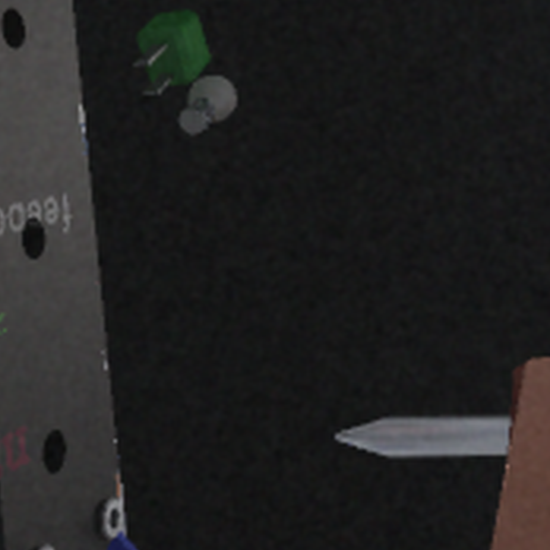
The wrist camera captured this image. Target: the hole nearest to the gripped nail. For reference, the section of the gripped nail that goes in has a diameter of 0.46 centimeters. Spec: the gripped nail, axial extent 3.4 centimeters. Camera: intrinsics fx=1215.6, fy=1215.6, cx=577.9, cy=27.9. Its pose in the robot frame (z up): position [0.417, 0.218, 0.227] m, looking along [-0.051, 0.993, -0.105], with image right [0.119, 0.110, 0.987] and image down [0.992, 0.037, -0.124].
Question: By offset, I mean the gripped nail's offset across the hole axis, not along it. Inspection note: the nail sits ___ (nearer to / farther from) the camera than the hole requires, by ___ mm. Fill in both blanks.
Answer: Farther from, 2.4 mm
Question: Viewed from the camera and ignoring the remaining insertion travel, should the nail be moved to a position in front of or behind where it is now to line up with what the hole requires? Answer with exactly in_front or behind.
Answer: in_front
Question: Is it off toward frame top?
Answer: No
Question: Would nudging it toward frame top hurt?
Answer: No
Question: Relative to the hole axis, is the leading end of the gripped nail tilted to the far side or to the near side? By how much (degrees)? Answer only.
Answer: far side, 7°
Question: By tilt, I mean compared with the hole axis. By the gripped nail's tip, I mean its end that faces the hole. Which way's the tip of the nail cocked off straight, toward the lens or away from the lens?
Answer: Away
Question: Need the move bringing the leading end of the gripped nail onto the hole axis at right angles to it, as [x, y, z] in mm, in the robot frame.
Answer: [-1.8, -2.0, 0.0]
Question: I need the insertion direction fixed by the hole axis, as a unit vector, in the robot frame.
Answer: [0.00, 0.00, -1.00]
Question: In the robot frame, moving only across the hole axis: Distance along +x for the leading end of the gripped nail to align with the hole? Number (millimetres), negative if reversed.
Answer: -1.8
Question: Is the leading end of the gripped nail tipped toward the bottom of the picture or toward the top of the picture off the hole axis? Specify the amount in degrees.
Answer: up, 4°
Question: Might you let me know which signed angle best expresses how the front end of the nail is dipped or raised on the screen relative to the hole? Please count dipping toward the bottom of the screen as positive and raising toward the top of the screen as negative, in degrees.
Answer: -4°
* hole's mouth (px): (54, 451)
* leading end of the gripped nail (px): (336, 436)
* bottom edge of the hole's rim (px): (53, 473)
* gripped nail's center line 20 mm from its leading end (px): (496, 434)
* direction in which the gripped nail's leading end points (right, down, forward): [-0.97, 0.09, 0.24]
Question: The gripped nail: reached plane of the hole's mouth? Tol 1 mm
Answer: no
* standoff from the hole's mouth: 34.3 mm
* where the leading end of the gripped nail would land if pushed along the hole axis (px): (64, 461)
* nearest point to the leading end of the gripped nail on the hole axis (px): (329, 425)
